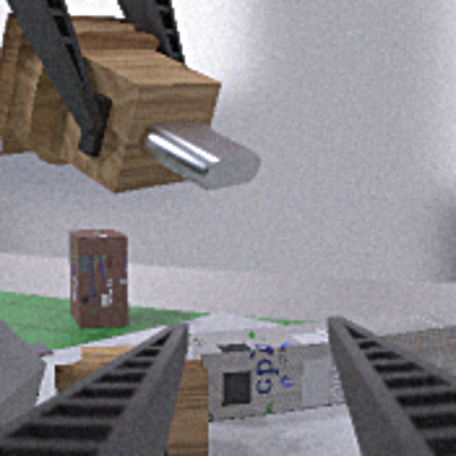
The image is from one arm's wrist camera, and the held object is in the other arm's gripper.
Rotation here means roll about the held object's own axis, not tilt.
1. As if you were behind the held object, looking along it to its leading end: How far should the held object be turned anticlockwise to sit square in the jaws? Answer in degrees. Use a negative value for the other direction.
+5
